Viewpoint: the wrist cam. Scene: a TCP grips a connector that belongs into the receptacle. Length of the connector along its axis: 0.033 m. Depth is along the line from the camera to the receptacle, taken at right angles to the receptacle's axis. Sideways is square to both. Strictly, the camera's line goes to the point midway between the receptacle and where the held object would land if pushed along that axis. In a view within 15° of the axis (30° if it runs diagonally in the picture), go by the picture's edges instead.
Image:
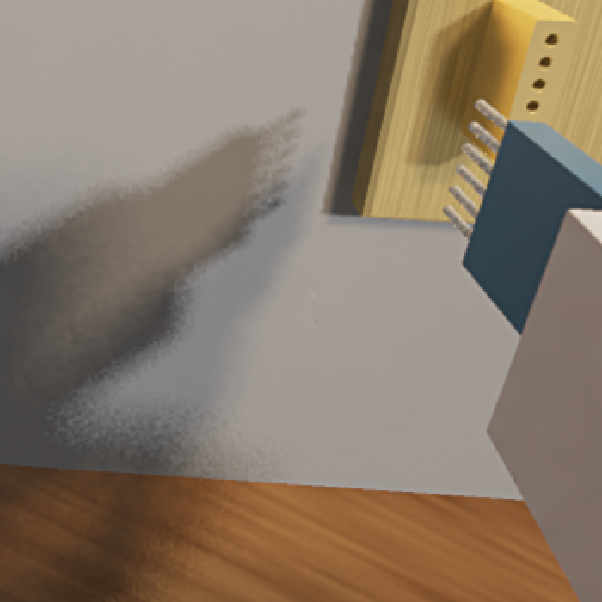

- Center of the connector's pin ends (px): [463, 158]
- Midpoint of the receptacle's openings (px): [536, 96]
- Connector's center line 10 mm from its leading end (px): [512, 206]
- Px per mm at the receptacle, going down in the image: 10.0
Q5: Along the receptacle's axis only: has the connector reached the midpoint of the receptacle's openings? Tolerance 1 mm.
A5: No
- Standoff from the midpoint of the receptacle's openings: 4 mm
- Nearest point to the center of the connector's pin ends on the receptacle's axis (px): [555, 109]
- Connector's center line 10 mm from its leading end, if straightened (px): [511, 205]
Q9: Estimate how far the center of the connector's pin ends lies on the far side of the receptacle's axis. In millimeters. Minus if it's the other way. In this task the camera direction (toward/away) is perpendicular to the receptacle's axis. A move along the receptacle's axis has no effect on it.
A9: -3
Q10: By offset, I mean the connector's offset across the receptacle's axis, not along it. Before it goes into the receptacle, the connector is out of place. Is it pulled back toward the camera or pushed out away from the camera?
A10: Pulled back
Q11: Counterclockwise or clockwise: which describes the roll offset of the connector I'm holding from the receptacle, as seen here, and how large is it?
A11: Clockwise, 1.9°.
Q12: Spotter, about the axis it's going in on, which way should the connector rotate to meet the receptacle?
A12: Counterclockwise
